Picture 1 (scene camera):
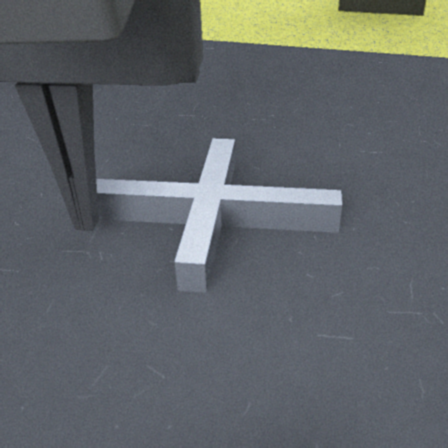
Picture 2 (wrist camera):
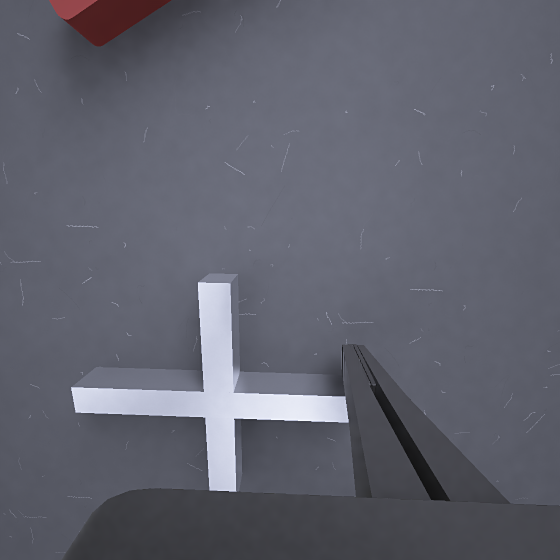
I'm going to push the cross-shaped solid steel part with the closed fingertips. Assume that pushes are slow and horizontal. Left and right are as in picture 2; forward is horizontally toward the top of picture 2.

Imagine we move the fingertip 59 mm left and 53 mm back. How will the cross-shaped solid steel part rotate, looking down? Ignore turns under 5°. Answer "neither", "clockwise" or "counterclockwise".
clockwise

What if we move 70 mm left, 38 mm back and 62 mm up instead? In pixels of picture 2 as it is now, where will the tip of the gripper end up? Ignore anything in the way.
(166, 549)

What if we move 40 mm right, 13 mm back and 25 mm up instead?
(459, 412)

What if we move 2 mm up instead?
(352, 354)
